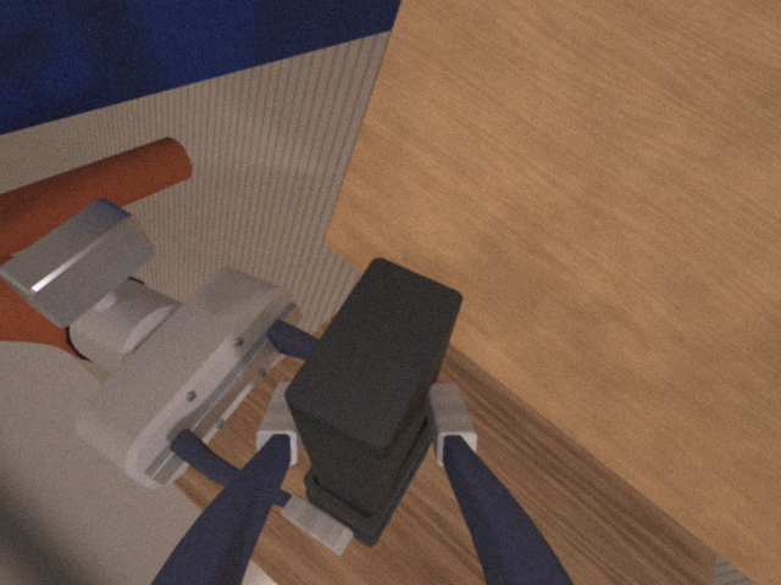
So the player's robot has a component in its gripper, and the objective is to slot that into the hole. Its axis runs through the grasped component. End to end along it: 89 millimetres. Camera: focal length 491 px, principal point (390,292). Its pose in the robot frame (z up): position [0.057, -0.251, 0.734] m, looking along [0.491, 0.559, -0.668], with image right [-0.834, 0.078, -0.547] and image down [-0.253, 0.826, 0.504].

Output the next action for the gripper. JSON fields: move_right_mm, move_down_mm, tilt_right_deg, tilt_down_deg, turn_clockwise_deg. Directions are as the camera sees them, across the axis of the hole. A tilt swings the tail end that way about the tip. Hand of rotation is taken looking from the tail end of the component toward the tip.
{"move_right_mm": -0.3, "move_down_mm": -0.2, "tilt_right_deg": 0, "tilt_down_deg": 0, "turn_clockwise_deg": 4}
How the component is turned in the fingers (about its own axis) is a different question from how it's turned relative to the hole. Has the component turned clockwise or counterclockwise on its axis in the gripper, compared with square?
clockwise
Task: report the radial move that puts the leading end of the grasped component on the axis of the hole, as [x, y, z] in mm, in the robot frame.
[0.3, -0.1, 0.0]
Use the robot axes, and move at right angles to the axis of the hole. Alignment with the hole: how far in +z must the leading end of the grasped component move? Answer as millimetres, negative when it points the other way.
0.0
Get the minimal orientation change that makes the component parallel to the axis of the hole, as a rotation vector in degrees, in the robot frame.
[0, 0, 0]
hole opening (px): (373,447)
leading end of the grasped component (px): (373,447)
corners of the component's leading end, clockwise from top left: (371,385), (426,413), (376,517), (316,484)
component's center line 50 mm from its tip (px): (376,402)
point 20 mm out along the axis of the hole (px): (374,431)
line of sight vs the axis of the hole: 14.5°
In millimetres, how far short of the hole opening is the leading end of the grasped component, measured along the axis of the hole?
Unclear when looking along the axis: probably 0 to 4 mm. A look from the side would help.
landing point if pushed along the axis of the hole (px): (373,447)
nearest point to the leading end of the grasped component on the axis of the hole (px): (373,446)
